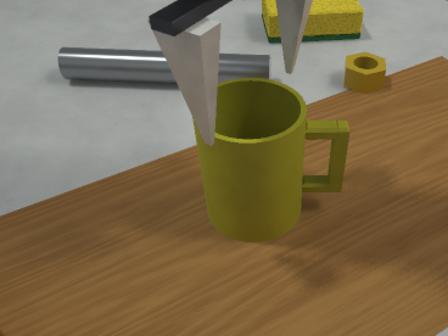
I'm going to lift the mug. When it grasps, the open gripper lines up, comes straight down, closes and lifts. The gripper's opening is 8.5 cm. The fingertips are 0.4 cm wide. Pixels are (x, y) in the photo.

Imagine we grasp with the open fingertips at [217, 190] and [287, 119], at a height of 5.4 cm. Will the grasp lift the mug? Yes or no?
Yes
